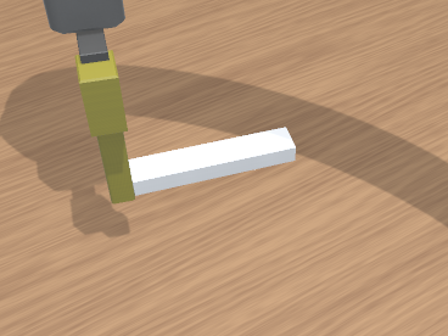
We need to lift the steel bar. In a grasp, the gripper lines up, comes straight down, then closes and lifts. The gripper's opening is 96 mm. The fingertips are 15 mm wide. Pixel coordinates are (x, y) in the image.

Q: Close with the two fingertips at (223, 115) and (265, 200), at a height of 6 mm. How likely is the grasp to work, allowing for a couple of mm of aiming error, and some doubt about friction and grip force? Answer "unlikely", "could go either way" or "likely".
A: likely
